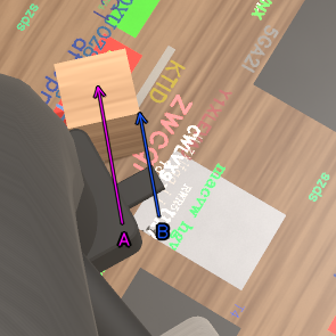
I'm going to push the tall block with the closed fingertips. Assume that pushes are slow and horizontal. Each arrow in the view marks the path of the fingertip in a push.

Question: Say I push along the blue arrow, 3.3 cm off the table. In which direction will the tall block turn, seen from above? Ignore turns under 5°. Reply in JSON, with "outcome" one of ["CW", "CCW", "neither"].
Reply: {"outcome": "CCW"}
